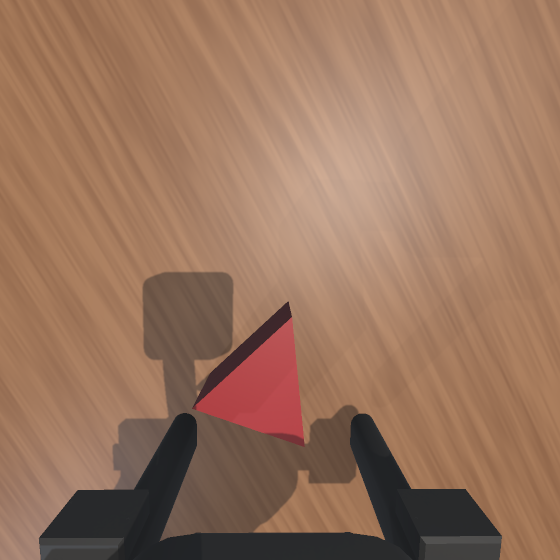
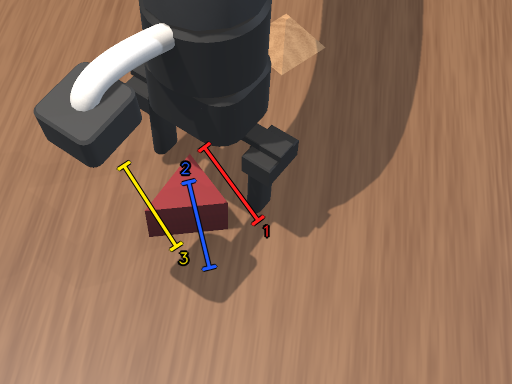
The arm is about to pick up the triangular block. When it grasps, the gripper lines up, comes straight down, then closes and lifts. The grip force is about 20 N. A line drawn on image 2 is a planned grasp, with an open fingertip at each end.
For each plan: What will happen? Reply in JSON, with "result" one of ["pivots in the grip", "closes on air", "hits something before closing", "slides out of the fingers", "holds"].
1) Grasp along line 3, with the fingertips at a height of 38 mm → {"result": "closes on air"}
